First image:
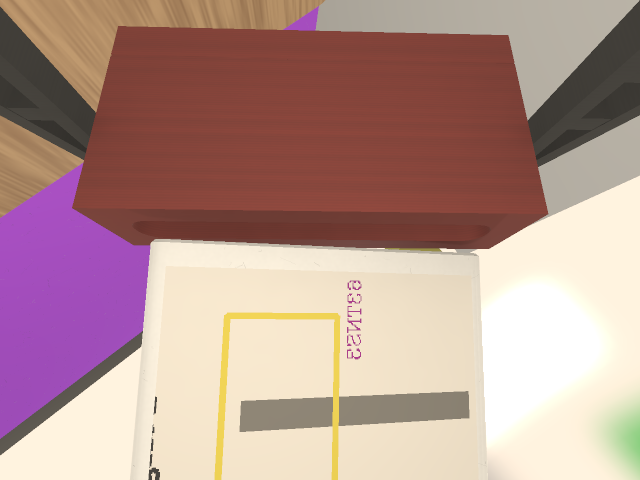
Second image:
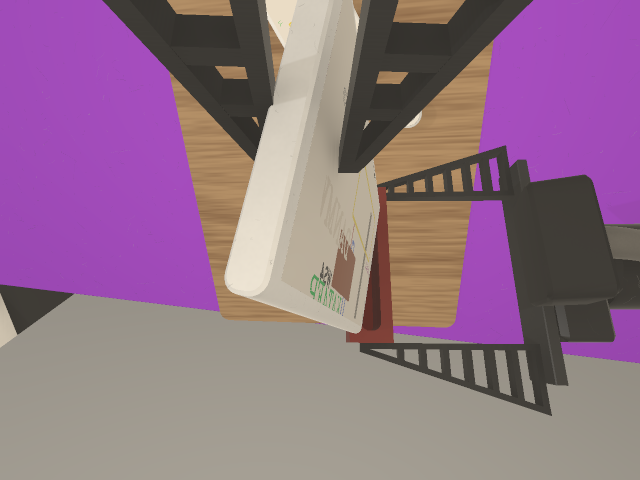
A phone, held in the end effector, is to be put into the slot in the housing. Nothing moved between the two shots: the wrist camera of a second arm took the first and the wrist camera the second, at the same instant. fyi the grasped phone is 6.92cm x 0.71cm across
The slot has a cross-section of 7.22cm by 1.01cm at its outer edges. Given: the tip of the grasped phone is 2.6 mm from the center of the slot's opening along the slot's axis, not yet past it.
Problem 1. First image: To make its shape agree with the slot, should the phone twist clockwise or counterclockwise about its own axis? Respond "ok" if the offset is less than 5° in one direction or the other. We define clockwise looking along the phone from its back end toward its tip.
Counterclockwise
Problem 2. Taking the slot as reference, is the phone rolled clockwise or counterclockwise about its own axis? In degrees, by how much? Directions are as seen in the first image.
10° clockwise
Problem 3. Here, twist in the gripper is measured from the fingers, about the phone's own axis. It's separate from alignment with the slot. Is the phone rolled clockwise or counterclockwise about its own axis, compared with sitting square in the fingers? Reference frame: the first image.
Clockwise
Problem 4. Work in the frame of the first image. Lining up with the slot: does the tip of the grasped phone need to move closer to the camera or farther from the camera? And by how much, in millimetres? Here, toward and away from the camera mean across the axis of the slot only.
3 mm closer
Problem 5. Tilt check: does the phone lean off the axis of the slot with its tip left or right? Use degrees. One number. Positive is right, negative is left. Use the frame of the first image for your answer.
1
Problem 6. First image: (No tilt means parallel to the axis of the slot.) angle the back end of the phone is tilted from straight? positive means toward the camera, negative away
-11°
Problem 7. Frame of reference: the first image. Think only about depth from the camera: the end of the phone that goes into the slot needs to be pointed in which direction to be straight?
Away from the camera
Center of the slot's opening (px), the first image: [313, 231]
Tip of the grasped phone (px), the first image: [328, 248]
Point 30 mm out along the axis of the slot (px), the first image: [311, 390]
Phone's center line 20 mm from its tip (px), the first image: [326, 345]
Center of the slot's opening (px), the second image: [368, 259]
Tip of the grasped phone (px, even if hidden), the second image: [364, 264]
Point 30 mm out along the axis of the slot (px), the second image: [376, 244]
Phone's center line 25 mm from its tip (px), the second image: [359, 252]
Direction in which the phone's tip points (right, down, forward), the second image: [0.21, 0.30, 0.93]
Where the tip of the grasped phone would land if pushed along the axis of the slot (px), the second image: [363, 265]
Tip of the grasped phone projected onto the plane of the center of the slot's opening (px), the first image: [328, 236]
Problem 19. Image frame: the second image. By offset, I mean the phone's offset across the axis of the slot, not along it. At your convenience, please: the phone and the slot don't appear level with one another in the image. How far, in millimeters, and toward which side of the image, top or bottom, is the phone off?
Toward the bottom, 3 mm
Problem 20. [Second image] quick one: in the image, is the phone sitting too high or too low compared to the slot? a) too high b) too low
b
